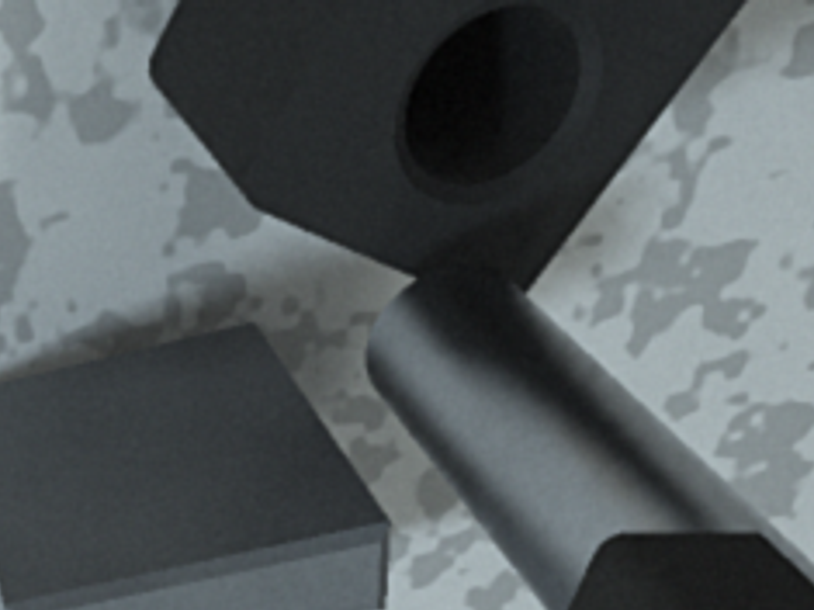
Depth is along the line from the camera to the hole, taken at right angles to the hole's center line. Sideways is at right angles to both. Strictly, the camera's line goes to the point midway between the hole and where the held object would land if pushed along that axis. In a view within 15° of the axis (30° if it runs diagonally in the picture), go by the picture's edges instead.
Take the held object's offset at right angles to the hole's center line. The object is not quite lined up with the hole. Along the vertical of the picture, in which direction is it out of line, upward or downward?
Downward

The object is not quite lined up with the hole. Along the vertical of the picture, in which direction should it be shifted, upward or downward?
Upward
